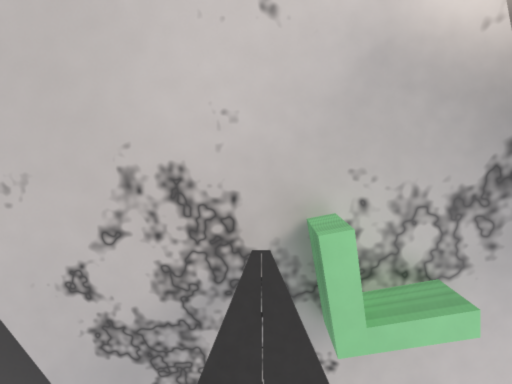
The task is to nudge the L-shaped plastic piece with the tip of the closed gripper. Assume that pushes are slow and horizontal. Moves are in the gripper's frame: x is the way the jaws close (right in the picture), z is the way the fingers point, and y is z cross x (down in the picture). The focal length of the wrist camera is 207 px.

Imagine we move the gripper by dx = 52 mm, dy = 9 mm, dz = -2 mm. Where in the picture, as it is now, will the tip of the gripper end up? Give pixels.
[354, 274]

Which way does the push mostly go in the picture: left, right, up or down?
right

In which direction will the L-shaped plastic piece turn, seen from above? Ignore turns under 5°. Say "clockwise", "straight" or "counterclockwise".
clockwise

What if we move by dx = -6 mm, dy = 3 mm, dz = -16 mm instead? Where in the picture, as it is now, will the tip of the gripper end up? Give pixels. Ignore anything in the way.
[249, 287]

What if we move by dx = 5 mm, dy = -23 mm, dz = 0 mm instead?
[271, 226]
